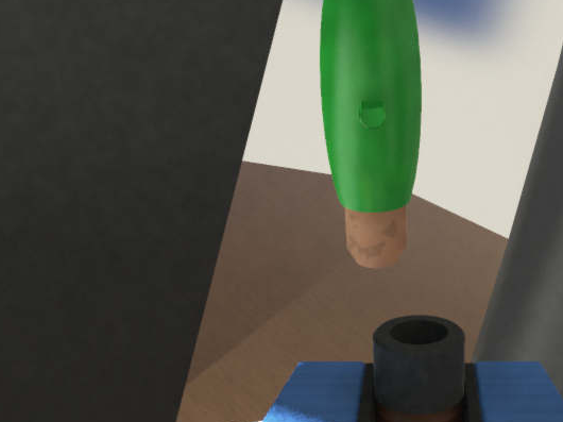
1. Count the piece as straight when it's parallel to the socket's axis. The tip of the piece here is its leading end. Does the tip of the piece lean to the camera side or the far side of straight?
It leans to the far side, by 11°.
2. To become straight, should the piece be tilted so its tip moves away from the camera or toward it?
It should be tilted so its tip moves toward the camera.
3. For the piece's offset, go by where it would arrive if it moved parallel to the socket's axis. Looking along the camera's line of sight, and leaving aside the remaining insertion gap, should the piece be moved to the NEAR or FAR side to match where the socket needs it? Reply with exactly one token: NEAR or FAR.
FAR
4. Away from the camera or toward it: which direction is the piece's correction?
Away from the camera.
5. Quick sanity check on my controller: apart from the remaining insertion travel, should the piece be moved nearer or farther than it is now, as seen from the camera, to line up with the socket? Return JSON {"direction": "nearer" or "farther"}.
{"direction": "farther"}
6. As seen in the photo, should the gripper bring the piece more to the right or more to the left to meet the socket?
It should bring it more to the right.
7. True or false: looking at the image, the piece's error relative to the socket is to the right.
False
